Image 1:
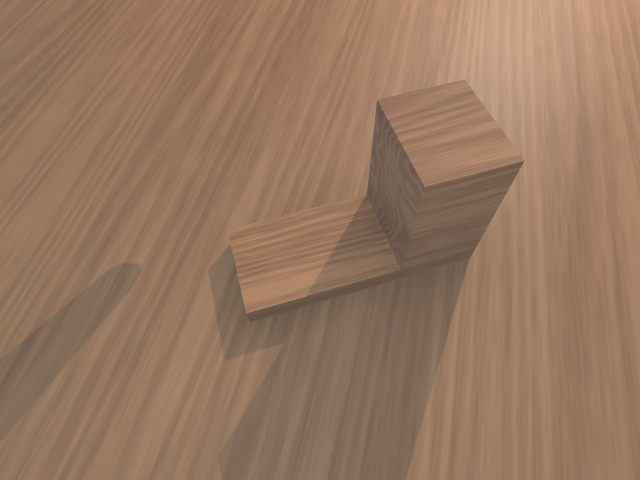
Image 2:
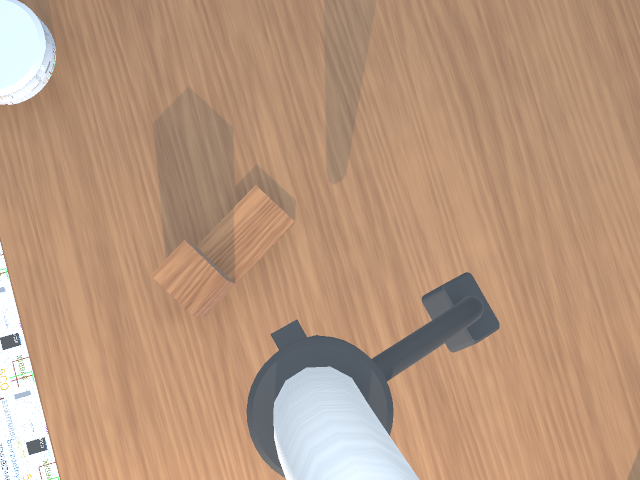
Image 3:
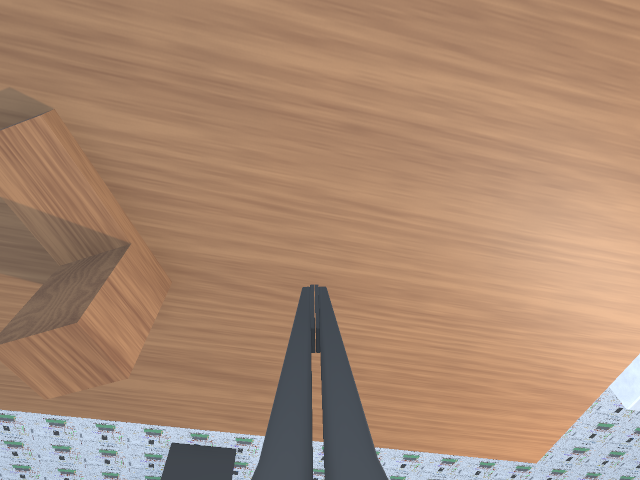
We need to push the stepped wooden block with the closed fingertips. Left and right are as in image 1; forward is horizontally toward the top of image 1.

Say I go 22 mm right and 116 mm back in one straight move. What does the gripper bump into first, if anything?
Nothing
